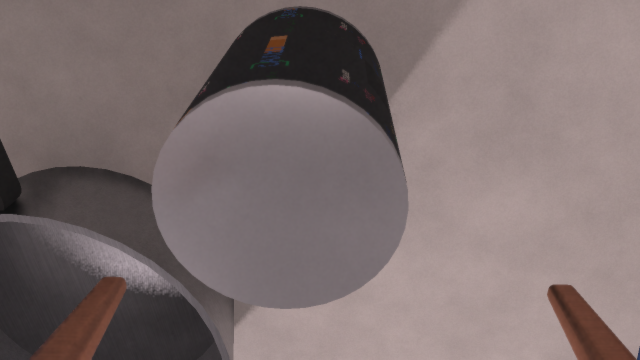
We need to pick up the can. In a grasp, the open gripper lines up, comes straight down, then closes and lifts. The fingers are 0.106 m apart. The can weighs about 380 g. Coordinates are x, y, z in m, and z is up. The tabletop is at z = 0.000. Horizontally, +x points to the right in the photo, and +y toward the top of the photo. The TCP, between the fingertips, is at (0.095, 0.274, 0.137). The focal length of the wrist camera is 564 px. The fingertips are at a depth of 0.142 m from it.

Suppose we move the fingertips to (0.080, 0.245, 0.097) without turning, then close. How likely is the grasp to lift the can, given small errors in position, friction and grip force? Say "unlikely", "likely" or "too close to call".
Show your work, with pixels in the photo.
Open fingertips: (133, 280) and (446, 285)
Their height above the table: 0.097 m
Way in: clear.
The fingers overlap it by 0.013 m from their tips.
They meet a corner or a slope.
That's too steep for friction to hold.
Answer: unlikely
